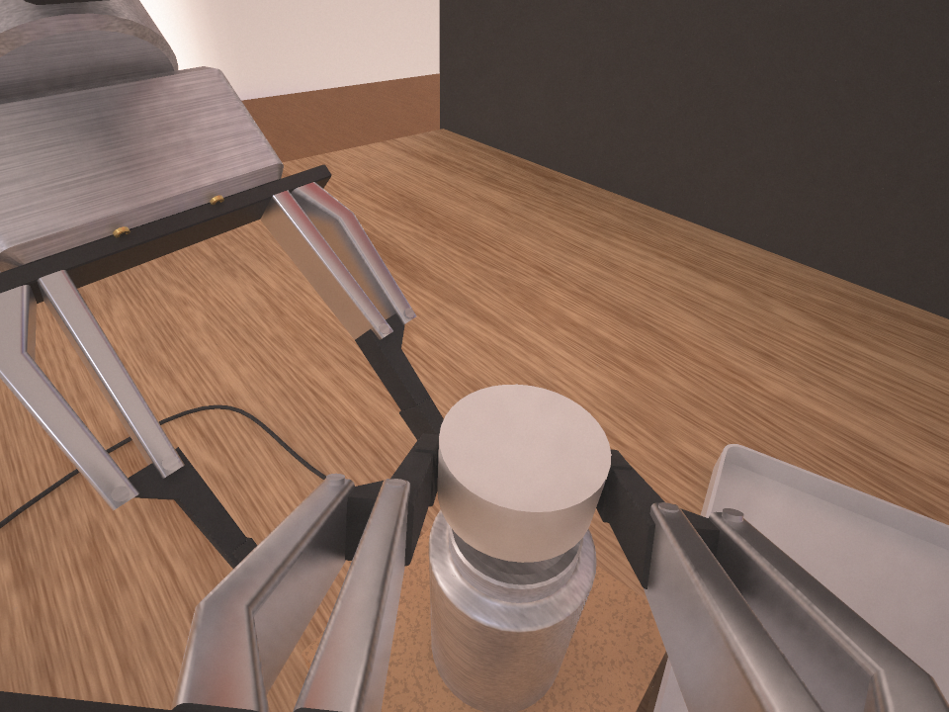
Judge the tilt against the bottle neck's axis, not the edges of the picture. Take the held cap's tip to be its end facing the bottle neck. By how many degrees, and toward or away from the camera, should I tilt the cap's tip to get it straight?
2 degrees, away from the camera.
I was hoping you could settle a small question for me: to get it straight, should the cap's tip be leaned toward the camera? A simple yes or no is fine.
No
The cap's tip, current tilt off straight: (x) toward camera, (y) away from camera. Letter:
x
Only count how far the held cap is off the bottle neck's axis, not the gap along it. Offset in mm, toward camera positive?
-2 mm
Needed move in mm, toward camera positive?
2 mm
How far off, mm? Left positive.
2 mm
